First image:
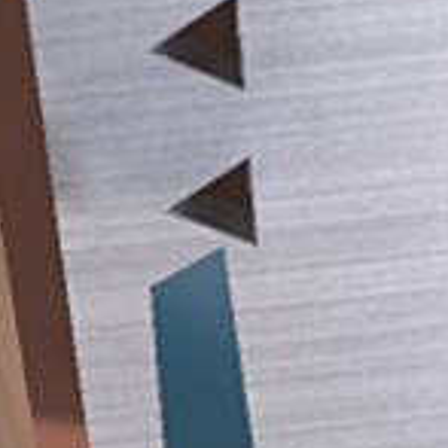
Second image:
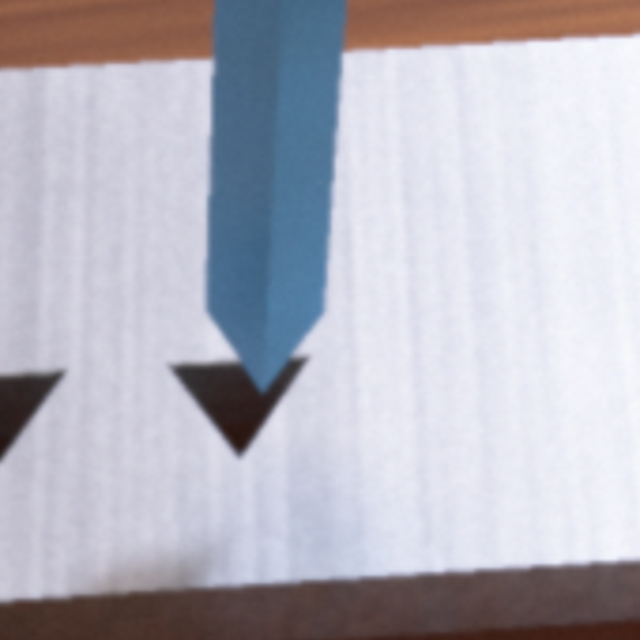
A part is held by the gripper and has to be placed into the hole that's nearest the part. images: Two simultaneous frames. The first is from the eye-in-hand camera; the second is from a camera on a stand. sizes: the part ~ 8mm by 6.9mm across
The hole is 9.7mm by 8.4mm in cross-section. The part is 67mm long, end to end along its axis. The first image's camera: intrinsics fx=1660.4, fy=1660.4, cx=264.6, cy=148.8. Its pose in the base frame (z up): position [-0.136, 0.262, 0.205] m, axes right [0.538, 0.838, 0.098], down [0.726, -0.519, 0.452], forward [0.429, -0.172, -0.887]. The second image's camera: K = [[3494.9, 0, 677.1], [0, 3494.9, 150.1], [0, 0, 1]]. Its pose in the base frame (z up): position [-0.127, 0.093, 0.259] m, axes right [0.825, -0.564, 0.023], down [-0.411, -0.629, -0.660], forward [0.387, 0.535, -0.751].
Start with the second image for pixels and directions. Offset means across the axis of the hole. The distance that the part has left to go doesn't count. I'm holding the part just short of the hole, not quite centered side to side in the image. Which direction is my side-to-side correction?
Leftward.
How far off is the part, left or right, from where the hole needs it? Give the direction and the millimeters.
2.1 mm right
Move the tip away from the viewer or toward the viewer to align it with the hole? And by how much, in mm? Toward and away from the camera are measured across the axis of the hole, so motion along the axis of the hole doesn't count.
Away, 3.3 mm
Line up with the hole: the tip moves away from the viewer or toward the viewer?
Away
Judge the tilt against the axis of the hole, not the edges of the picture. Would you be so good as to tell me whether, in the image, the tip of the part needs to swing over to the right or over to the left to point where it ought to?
It needs to swing 6° over to the right.
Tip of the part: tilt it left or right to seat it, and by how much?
Right by 6°
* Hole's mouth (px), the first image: (224, 205)
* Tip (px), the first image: (200, 282)
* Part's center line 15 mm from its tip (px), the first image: (213, 390)
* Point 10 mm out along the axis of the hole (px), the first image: (232, 258)
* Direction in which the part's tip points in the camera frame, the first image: [-0.11, -0.54, 0.84]
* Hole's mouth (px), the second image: (238, 392)
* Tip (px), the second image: (264, 338)
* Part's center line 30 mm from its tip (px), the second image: (280, 26)
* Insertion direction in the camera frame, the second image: [-0.02, 0.66, 0.75]
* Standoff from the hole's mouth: 9.8 mm
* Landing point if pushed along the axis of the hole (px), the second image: (273, 427)
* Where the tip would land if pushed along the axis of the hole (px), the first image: (193, 229)
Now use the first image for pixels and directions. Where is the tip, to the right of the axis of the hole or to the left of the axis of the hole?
Left
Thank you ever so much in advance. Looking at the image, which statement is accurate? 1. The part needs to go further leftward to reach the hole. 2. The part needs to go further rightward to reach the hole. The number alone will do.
2
